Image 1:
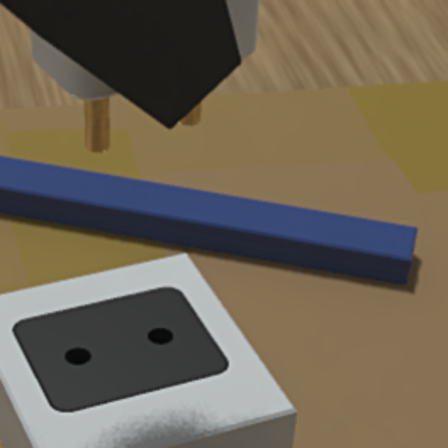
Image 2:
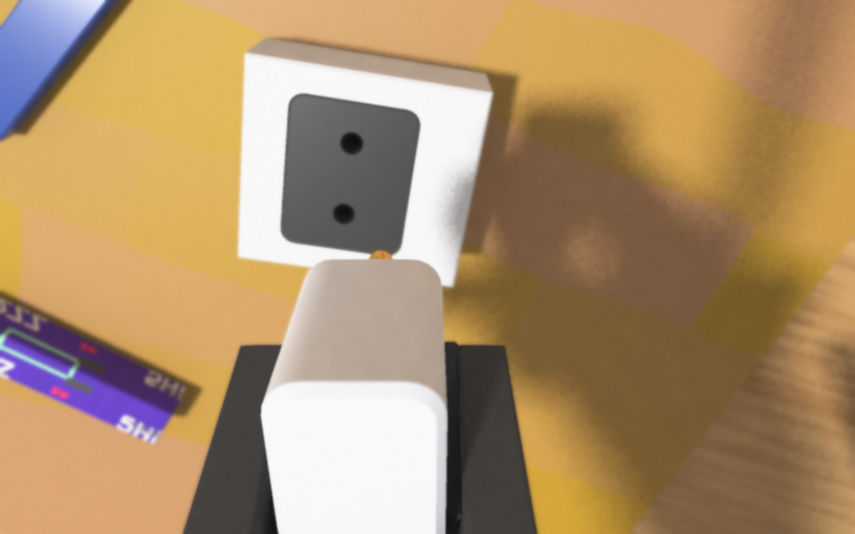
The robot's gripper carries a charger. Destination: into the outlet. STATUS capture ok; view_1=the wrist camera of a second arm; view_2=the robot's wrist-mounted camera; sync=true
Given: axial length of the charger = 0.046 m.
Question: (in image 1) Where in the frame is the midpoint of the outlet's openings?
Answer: [119, 346]
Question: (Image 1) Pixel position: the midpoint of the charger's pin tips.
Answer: [144, 134]
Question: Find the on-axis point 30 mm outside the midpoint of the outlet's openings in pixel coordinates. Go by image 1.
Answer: [119, 232]
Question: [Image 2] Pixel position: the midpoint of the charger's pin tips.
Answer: [382, 309]
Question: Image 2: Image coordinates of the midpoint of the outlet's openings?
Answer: [347, 179]
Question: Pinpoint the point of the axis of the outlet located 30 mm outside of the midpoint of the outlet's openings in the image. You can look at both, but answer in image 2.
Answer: [332, 228]
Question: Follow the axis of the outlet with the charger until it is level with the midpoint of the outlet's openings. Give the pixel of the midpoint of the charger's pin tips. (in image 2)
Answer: [396, 186]
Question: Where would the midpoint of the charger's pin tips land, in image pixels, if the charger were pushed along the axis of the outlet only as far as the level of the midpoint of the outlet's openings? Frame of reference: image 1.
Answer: [140, 382]
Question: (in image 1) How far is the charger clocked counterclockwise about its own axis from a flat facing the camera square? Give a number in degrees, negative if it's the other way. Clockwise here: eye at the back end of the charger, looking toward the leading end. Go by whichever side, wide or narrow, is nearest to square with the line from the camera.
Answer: 31
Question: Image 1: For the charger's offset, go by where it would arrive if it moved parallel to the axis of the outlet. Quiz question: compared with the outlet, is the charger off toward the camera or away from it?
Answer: Toward it
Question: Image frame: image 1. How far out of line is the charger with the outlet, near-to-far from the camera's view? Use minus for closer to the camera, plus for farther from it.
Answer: -11.6 mm
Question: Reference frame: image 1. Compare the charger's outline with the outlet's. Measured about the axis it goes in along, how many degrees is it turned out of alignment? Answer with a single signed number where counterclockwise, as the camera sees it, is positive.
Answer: +9 degrees
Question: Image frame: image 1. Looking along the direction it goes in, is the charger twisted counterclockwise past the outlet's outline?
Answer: Yes.
